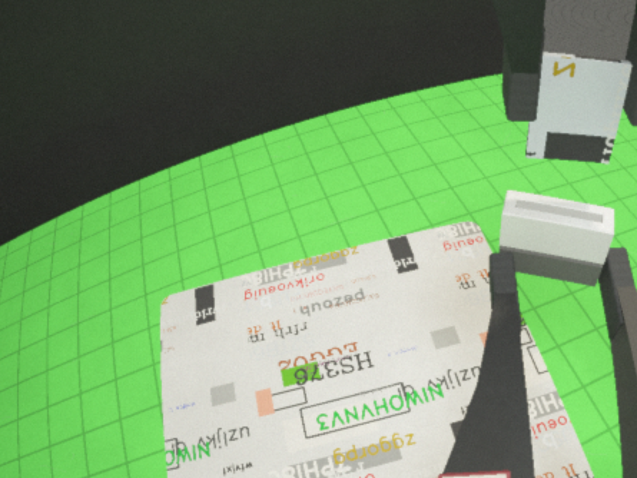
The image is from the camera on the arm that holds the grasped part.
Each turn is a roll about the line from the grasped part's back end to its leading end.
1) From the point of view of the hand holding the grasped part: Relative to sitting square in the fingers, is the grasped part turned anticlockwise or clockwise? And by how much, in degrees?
clockwise, 2.9 deg
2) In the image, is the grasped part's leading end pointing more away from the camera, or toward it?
away
